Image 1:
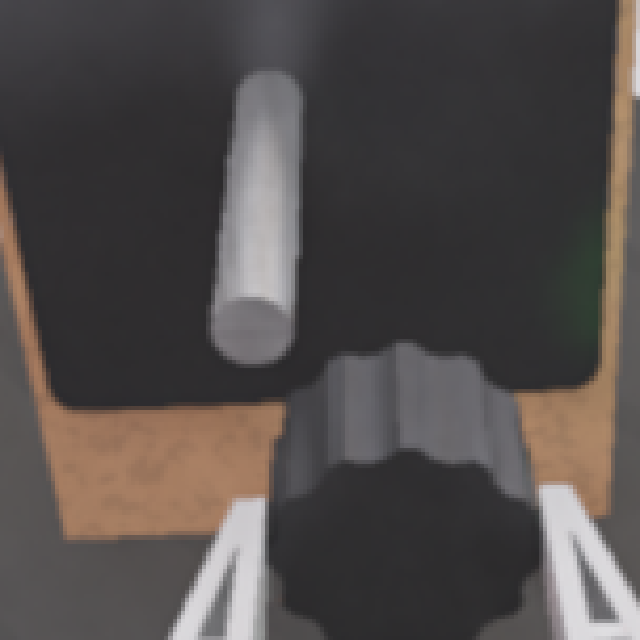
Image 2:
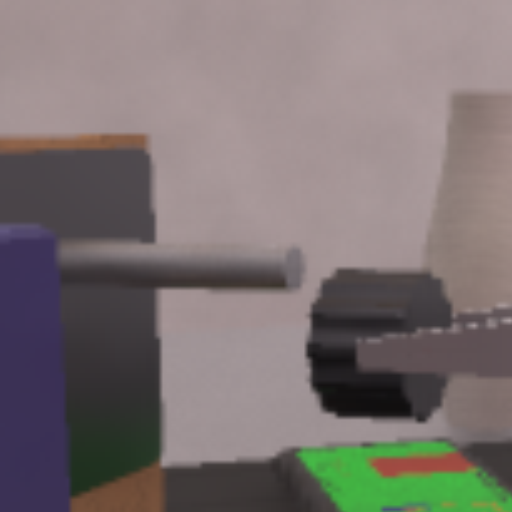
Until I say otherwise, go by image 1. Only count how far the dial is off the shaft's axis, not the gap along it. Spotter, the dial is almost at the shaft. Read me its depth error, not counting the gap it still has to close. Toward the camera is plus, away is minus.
-14 mm
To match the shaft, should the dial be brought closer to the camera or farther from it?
Closer
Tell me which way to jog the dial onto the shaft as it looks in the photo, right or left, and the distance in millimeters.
Left, 15 millimeters
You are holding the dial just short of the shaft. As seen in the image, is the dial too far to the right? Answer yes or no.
Yes
